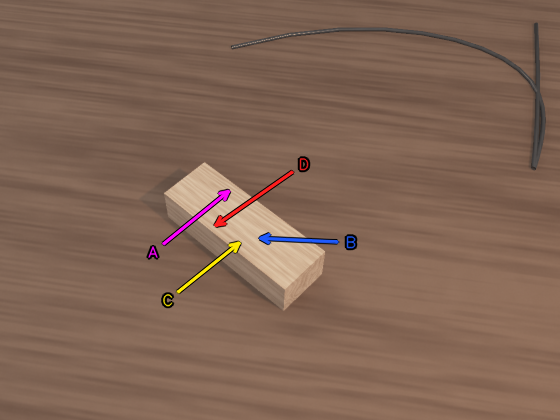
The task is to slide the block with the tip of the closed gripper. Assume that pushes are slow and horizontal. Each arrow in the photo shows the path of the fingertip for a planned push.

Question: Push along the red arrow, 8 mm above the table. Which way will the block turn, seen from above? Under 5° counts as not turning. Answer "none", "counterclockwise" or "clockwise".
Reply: counterclockwise
